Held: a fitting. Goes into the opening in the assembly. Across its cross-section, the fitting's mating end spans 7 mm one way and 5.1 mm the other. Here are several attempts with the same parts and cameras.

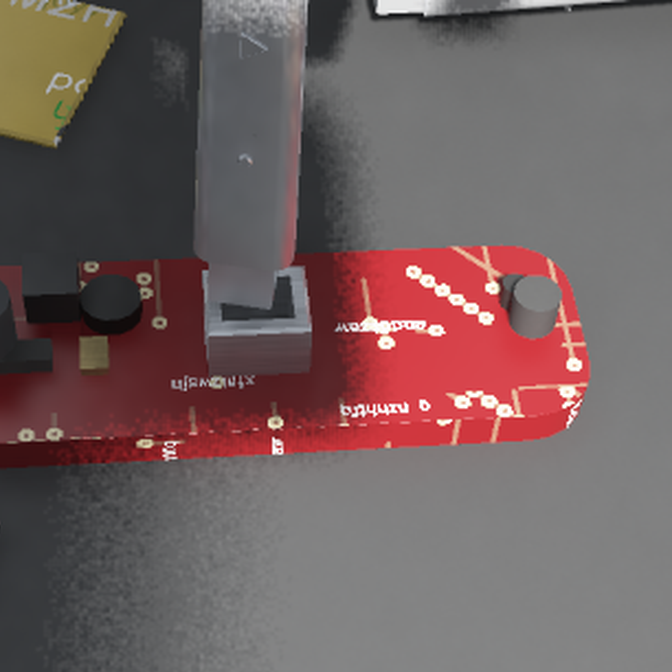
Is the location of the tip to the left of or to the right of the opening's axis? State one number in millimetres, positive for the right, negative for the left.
-1.5

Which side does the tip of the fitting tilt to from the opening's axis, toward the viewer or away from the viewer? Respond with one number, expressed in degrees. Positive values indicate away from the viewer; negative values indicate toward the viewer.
-2

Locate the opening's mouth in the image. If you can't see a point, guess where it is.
(256, 298)

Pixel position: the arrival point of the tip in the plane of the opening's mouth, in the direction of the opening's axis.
(242, 294)

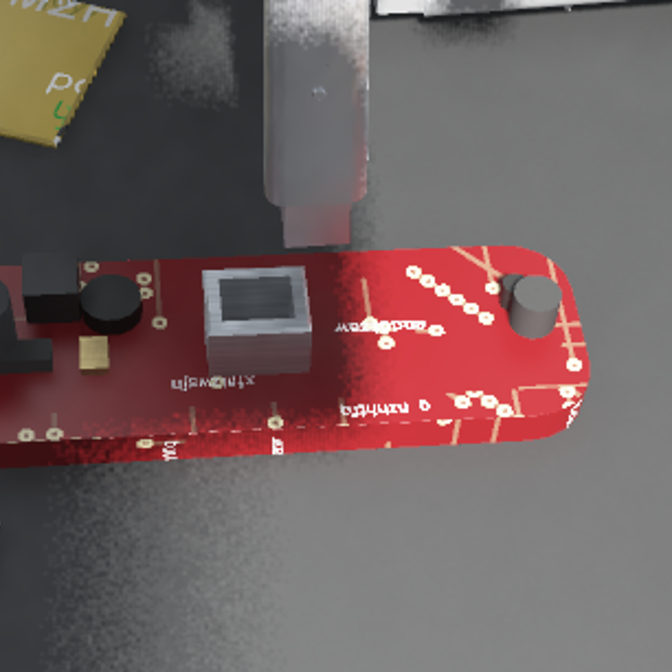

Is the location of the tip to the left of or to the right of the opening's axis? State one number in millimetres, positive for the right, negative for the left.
6.1

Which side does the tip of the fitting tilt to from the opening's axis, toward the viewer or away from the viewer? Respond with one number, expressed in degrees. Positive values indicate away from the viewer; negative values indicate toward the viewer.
-2

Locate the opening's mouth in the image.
(256, 298)

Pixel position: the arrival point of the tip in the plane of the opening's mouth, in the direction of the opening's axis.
(312, 271)

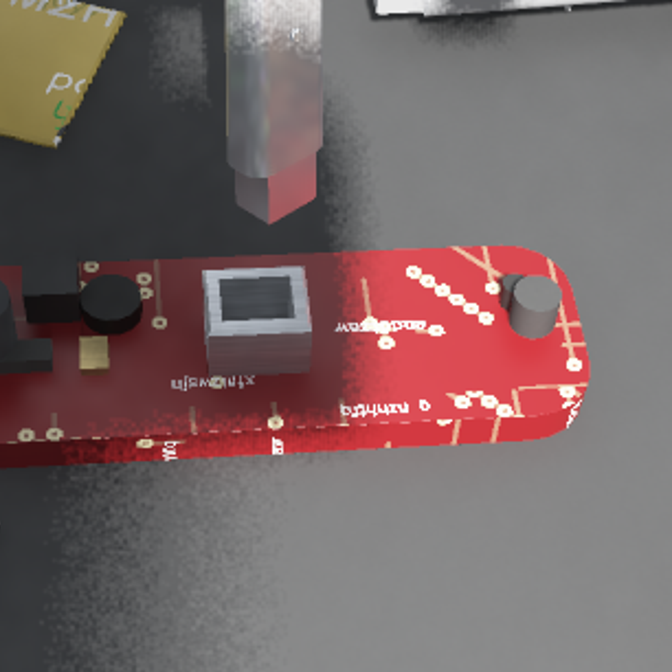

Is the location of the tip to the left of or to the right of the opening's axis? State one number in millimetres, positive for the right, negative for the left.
1.9

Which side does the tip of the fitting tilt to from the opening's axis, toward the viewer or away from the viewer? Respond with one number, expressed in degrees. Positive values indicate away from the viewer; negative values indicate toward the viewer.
-10

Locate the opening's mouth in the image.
(256, 298)

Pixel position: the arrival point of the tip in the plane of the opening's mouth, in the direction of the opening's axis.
(274, 253)

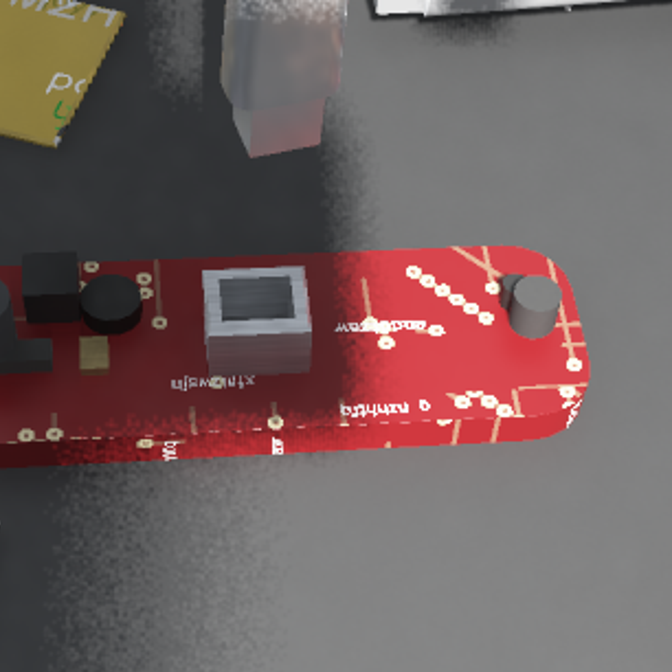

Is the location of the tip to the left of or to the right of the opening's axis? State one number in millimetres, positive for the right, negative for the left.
1.6

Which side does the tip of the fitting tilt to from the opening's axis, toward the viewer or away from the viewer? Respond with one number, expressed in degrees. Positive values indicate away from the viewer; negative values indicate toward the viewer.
1

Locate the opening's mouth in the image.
(256, 298)

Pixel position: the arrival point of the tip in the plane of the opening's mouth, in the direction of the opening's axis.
(270, 320)
